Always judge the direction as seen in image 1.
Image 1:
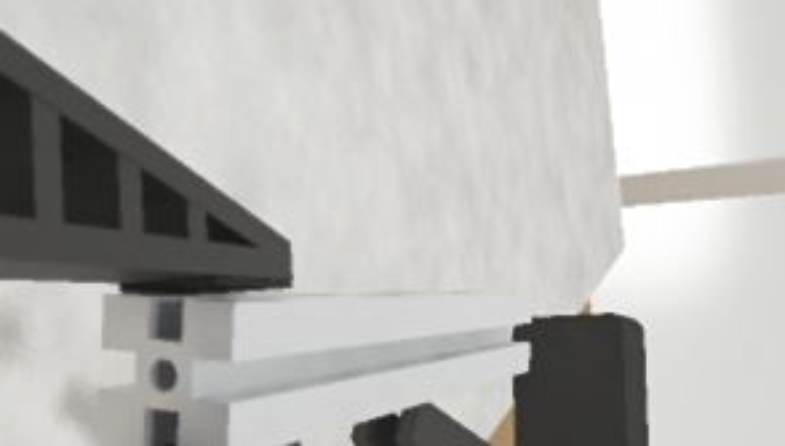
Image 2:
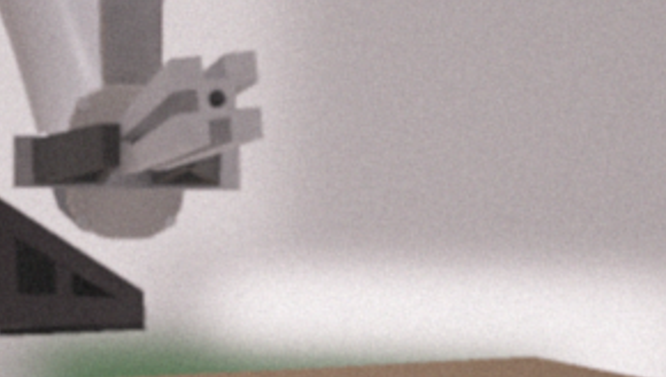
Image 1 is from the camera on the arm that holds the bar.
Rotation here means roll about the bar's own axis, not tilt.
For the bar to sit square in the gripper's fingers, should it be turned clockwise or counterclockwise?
counterclockwise
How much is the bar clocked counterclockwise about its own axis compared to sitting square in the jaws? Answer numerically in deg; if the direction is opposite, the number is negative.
-7
